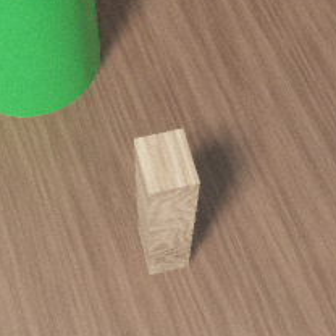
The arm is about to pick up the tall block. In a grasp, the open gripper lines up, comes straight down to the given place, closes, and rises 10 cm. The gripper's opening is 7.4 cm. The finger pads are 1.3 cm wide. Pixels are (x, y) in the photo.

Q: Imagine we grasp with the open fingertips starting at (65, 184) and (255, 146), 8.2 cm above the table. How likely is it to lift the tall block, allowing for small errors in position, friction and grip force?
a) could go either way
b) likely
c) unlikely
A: b
